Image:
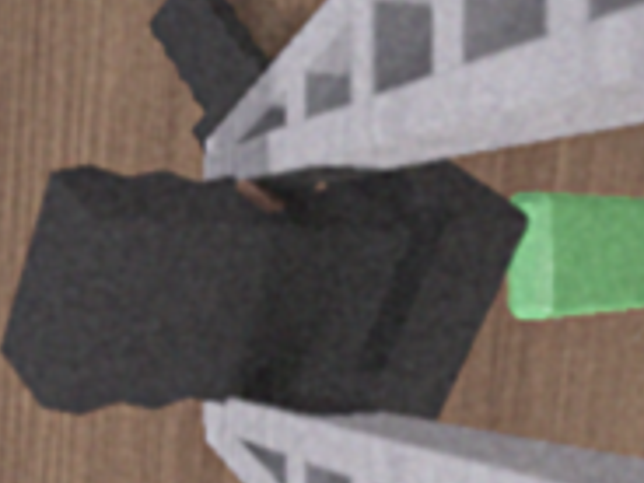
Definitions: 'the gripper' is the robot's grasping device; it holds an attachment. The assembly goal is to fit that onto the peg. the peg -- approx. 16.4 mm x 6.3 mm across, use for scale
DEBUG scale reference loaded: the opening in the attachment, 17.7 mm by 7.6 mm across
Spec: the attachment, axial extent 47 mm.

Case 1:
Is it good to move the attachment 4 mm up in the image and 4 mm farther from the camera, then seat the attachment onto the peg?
Not yet. Tilt the attachment's tail end 2.3° down in the image and 10.6° closer to the camera, pivoting on its leading end. Twist it 30.9° counterclockwise, as seen from its tail end. Then make that move, and push it straight on.
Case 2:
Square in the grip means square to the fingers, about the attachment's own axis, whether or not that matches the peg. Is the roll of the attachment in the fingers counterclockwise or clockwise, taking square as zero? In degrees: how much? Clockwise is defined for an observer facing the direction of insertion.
30.9° clockwise
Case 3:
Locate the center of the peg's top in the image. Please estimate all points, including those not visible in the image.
(524, 255)
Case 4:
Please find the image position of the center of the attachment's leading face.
(428, 290)
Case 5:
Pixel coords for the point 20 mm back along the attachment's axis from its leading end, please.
(288, 290)
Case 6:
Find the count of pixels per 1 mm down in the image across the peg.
7.8
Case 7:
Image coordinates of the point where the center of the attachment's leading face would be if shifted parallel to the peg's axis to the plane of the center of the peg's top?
(554, 282)
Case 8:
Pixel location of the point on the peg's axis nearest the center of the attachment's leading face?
(395, 258)
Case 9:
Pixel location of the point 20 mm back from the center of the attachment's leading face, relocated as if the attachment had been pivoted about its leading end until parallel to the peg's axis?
(316, 297)
